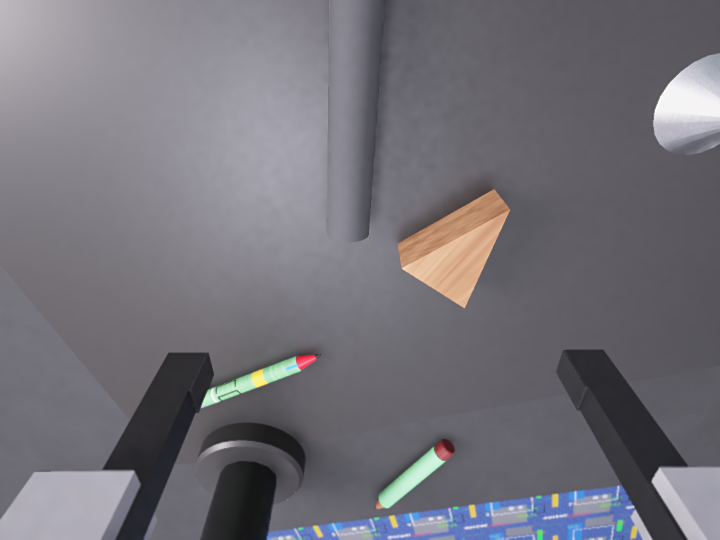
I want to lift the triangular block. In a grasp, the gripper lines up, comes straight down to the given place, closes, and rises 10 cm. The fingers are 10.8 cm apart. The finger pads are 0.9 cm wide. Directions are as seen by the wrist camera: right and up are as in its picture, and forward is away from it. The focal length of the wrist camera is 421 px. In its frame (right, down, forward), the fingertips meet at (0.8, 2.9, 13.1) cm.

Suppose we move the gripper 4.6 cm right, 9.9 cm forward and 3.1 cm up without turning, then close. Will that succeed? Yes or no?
No

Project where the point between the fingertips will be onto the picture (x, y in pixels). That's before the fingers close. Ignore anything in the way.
(457, 265)
